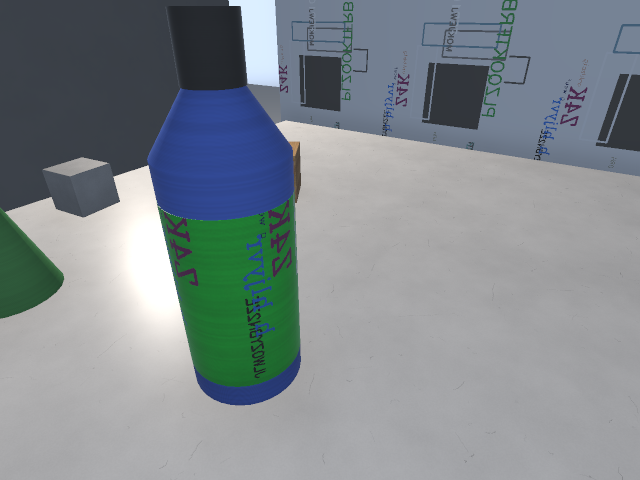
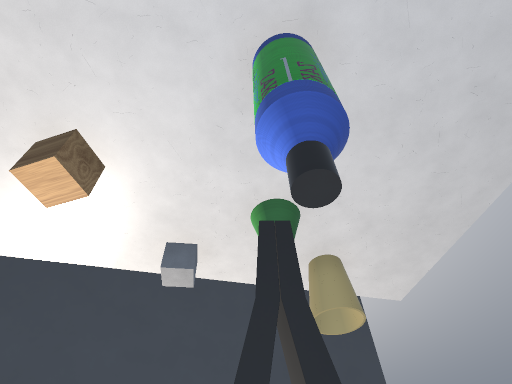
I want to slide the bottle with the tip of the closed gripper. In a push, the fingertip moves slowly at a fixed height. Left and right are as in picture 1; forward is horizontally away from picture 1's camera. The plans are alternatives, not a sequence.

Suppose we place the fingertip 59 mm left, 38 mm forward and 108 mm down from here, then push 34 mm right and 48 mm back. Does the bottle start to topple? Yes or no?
Yes

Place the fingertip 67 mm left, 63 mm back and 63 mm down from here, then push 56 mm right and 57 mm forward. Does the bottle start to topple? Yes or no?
Yes

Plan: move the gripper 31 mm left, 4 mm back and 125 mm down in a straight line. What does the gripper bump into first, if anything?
The bottle

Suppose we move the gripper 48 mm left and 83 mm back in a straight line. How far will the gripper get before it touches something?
All the way
